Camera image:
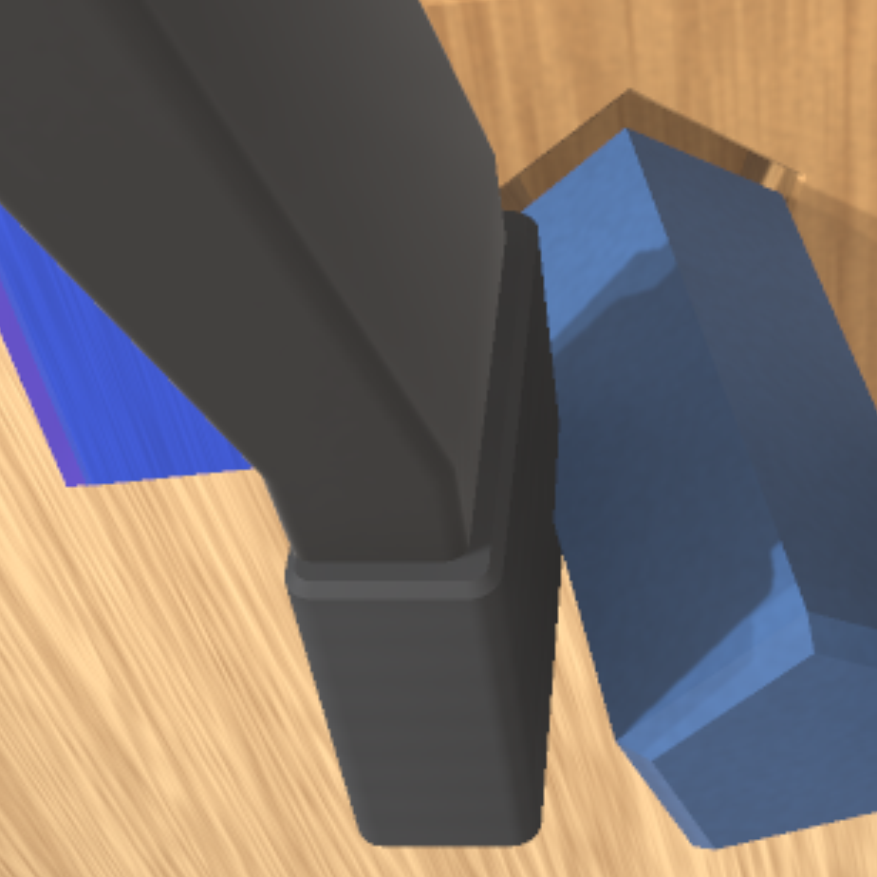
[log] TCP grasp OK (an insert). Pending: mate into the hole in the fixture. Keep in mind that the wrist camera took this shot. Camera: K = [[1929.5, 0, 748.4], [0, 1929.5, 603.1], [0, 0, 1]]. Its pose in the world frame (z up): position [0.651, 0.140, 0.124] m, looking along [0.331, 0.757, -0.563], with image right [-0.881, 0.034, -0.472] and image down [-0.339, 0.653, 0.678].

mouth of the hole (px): (643, 235)
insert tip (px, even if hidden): (629, 246)
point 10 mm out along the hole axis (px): (658, 347)
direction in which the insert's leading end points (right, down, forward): [-0.26, -0.75, 0.61]
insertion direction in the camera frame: [-0.12, -0.75, 0.65]
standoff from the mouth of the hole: 1 mm
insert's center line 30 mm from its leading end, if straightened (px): (675, 632)
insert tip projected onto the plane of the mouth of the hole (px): (627, 233)
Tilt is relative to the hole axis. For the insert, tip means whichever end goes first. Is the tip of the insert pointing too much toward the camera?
Yes
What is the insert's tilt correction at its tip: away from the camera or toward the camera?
The tip needs 2.5° away from the camera.
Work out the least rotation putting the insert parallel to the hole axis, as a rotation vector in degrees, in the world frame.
[2, 9, 1]
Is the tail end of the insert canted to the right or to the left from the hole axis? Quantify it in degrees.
right, 8.5°
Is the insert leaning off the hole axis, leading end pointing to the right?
no
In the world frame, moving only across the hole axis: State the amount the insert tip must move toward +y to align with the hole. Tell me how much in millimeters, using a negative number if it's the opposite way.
0
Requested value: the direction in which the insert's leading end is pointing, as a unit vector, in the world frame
[0.69, -0.04, -0.73]
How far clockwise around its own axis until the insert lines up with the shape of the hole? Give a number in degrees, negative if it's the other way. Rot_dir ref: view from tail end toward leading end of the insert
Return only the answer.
-1.5
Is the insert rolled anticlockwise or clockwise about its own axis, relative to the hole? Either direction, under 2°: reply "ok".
ok
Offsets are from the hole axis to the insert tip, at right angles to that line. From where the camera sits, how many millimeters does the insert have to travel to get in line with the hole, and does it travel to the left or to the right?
1 mm, to the right
